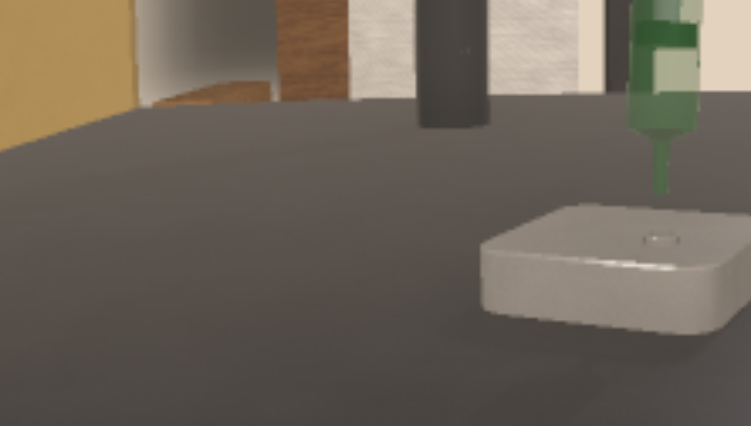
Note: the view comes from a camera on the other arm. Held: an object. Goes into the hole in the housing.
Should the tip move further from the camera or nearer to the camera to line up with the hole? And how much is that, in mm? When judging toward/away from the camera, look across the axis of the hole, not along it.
Hard to tell from this view: probably between 13.0 mm nearer and 5.0 mm further. A closer look or another angle would help.

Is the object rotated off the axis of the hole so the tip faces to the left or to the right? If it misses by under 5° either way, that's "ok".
ok

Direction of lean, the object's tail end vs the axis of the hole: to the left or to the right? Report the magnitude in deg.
right, 2°

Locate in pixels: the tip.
(659, 194)

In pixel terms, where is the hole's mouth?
(661, 233)

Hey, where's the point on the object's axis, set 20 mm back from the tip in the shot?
(662, 119)

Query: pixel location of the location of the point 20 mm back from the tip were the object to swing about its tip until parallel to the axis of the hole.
(659, 120)

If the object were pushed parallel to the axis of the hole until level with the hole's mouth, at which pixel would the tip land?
(660, 233)
